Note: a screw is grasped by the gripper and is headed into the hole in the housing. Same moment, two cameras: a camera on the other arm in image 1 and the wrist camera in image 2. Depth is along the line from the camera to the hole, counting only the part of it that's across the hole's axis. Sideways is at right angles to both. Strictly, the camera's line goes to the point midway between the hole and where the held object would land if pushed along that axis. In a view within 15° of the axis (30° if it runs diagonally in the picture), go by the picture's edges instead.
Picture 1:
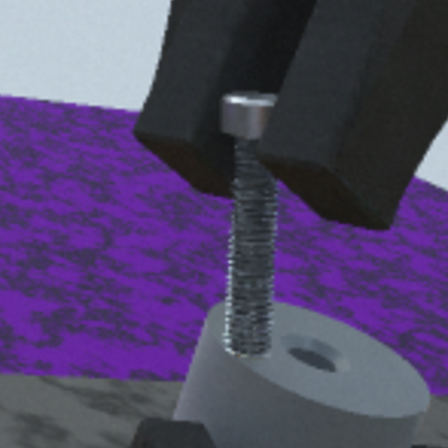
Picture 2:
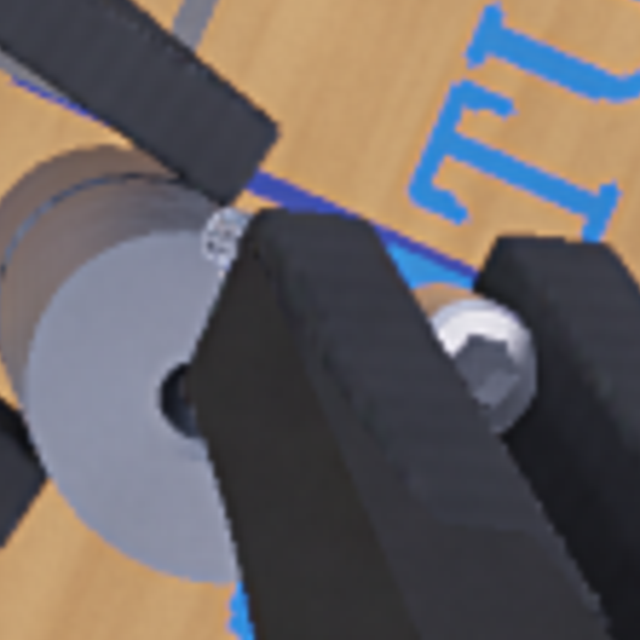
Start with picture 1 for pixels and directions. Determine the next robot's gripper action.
Tilt the screw's rear end 14.2 deg right and 6.5 deg closer to the camera, pivoting on its leading end. Move the screw 5.2 mm right and 8.3 mm farther from the camera. Then slide it straight in.
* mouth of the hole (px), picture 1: (315, 353)
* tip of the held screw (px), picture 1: (247, 352)
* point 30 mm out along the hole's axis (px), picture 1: (423, 63)
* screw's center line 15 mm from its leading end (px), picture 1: (254, 192)
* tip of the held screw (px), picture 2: (234, 242)
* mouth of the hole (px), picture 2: (201, 406)
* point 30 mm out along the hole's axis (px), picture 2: (335, 603)
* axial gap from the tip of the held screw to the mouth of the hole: 1.3 mm
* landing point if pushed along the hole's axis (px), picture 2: (229, 237)
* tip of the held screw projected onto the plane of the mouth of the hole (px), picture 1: (242, 363)
